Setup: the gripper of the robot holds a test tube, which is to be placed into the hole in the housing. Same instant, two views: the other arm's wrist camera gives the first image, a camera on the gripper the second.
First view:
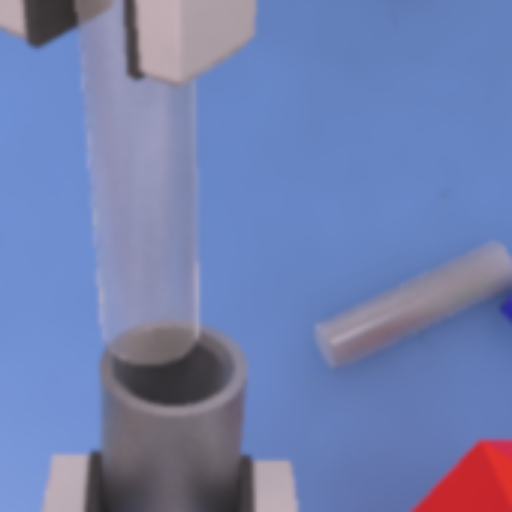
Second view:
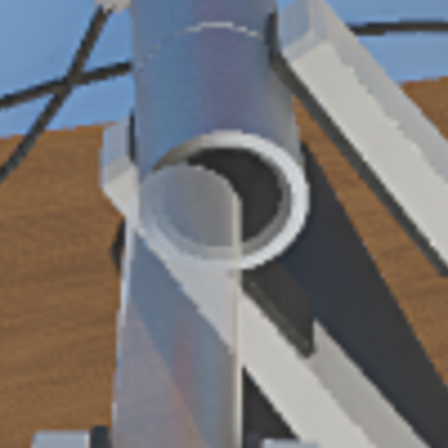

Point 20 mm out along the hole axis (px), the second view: [234, 322]
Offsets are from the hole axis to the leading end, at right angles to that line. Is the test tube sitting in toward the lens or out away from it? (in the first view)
out
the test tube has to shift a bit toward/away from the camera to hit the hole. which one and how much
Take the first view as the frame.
toward, 3.1 mm
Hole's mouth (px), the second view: [222, 204]
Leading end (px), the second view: [183, 206]
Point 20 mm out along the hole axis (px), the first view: [177, 223]
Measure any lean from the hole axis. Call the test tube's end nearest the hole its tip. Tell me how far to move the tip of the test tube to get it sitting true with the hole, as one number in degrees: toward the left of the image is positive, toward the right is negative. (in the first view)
3°
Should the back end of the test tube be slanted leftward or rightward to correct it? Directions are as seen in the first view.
It should be slanted rightward.
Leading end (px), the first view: [150, 338]
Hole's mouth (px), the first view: [173, 365]
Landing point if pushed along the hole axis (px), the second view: [183, 198]
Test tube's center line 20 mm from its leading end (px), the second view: [179, 326]
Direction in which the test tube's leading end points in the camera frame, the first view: [0.10, 0.76, 0.65]
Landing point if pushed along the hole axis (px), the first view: [150, 348]
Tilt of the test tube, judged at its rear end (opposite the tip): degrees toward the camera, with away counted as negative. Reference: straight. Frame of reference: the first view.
-2°
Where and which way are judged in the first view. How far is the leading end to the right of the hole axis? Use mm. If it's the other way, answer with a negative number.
-2.7
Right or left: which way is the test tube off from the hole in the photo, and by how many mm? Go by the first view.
Left, 2.7 mm
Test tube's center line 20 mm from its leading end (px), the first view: [143, 191]
